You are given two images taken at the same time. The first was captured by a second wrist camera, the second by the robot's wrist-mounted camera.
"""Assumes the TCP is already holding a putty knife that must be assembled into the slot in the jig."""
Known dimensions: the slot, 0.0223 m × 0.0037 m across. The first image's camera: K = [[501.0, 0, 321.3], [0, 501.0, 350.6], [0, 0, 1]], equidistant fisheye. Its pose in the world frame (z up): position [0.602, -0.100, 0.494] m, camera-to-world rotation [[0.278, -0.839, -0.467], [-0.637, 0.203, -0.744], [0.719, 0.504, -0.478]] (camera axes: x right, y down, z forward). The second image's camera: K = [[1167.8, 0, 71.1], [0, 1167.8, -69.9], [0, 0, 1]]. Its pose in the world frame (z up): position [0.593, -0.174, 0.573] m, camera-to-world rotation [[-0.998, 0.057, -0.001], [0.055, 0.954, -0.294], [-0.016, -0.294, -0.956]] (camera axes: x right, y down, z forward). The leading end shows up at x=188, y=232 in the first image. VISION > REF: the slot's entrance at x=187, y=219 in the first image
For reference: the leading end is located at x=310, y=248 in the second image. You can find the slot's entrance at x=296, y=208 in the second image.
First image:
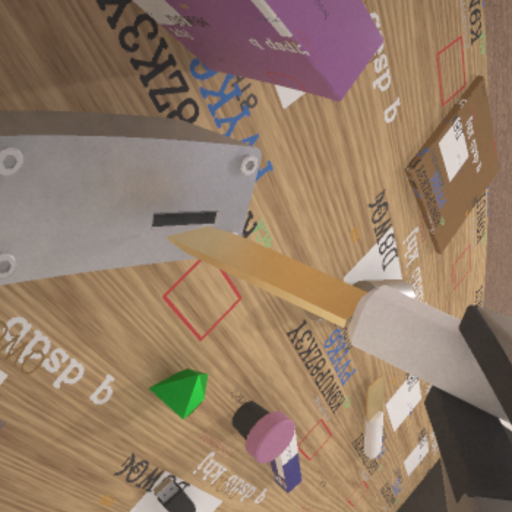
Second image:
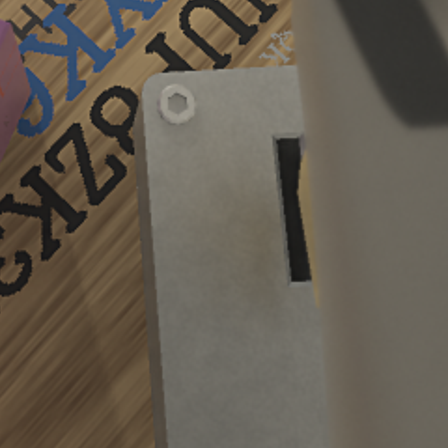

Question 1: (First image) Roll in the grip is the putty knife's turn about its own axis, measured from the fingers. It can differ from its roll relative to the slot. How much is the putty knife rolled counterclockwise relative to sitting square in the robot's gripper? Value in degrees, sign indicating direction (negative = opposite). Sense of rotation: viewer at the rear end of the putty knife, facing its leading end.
0
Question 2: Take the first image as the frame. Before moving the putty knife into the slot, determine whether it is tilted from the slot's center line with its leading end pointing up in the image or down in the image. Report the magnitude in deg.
7° down
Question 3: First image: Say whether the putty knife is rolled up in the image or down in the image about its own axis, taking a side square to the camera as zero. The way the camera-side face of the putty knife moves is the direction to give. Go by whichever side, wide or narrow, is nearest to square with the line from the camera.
down
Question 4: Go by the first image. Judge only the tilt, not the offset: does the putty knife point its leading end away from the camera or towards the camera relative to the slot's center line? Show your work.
If it were straight, the putty knife would be seen about 41° from end-on
It's seen about 56° from end-on
Its rear end leans 56 - 41 = 15° away from the camera, so its leading end points towards the camera
So: towards
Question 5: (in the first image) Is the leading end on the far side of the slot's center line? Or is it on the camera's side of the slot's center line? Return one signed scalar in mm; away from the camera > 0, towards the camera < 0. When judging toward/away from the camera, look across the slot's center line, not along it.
-6.0
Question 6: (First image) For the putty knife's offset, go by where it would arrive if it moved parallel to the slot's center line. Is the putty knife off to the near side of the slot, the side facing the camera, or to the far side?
near
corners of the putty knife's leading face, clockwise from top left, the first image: x=167, y=236, x=208, y=226, x=207, y=229, x=166, y=239
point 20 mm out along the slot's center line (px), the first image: x=229, y=245
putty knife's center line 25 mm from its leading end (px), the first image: x=266, y=267
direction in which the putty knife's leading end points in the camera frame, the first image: [-0.87, -0.43, 0.24]
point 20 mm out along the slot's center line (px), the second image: x=319, y=198
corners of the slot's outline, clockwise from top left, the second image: x=276, y=138, x=299, y=136, x=315, y=280, x=292, y=282
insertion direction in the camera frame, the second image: [0.02, 0.29, 0.96]
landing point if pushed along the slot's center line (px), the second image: x=298, y=251
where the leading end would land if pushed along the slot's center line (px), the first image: x=168, y=219
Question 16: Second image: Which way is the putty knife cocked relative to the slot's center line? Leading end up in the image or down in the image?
down
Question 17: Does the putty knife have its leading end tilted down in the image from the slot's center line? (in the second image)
yes
